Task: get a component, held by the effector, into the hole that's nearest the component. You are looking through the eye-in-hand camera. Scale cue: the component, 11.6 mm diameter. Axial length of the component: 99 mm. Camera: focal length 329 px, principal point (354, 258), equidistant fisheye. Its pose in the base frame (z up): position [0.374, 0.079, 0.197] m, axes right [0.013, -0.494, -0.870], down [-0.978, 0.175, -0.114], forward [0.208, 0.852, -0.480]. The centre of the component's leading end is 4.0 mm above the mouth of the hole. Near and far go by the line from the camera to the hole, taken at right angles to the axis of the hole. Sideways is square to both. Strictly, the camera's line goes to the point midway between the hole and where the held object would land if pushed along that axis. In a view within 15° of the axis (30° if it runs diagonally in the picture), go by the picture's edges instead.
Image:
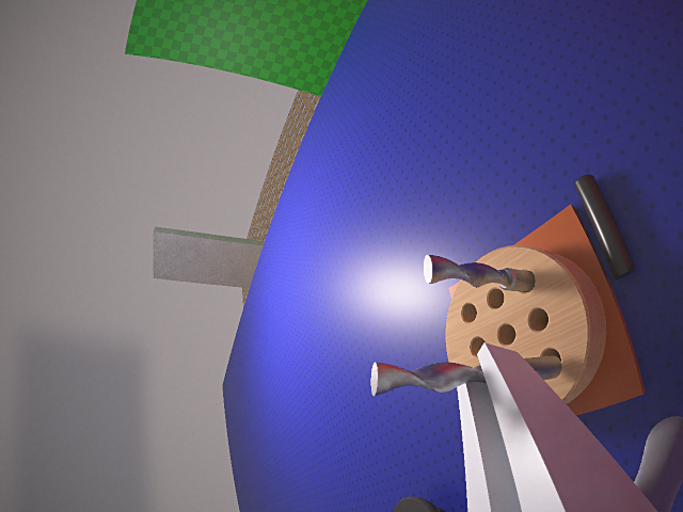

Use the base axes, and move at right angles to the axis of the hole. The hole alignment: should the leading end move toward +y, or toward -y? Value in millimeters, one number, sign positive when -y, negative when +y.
-4
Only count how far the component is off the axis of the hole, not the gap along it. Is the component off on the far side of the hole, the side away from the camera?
No
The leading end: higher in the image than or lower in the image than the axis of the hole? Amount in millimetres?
lower, 4 mm
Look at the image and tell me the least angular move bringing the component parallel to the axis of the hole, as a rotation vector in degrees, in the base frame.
[9, -3, 0]
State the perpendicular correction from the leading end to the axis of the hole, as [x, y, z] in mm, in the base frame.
[2.9, 4.1, 0.0]
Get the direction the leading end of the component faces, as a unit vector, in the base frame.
[-0.06, -0.15, -0.99]
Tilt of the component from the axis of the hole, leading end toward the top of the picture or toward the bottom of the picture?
down
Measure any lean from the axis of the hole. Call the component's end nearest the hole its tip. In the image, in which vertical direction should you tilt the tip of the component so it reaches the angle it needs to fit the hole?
Up
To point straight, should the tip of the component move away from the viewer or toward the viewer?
away
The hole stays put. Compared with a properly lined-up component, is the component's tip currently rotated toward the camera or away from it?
The tip is rotated 8° toward the camera.
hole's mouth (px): (550, 360)
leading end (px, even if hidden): (553, 367)
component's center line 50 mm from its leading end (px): (484, 374)
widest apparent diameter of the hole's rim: 23 px
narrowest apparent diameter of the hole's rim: 20 px
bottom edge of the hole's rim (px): (552, 371)
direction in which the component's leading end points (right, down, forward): [0.93, 0.14, 0.33]
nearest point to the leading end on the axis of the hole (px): (547, 361)
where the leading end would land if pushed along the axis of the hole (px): (557, 365)
